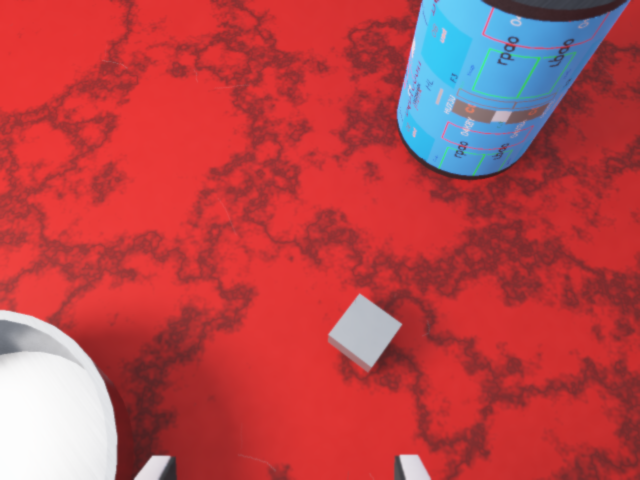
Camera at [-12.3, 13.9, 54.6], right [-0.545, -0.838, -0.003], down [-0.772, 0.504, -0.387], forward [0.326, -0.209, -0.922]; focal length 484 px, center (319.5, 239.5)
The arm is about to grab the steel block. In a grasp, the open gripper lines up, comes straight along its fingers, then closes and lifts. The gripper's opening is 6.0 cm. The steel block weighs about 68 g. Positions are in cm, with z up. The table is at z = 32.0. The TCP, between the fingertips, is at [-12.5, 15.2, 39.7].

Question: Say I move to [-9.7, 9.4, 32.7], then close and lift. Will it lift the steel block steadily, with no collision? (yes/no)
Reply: yes
